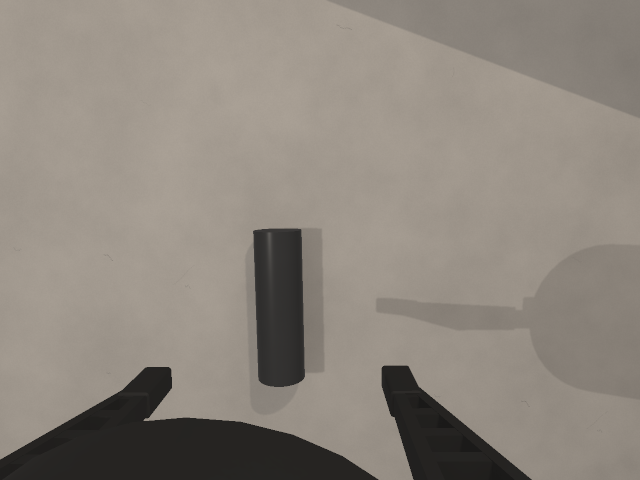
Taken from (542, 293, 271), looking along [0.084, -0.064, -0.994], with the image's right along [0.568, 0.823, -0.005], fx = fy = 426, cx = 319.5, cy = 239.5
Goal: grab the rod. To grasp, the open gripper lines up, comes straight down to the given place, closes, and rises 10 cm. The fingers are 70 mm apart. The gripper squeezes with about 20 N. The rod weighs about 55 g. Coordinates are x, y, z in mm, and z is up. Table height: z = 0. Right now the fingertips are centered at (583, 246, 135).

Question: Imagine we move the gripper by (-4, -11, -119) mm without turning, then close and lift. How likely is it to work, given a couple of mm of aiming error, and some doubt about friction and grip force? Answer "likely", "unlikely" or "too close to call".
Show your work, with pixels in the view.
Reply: Open fingertips: (220, 299) and (335, 298)
Their height above the table: 16 mm
Way in: clear.
The fingers overlap it by 13 mm from their tips.
Width at the pads: 28 mm
Once gripped, the pads press on it about 5° from head-on.
Weight: about 55 g
Center of mass: (279, 304), 4 mm horizontally from the middle of where it's gripped
The pads can hold that.
Answer: likely
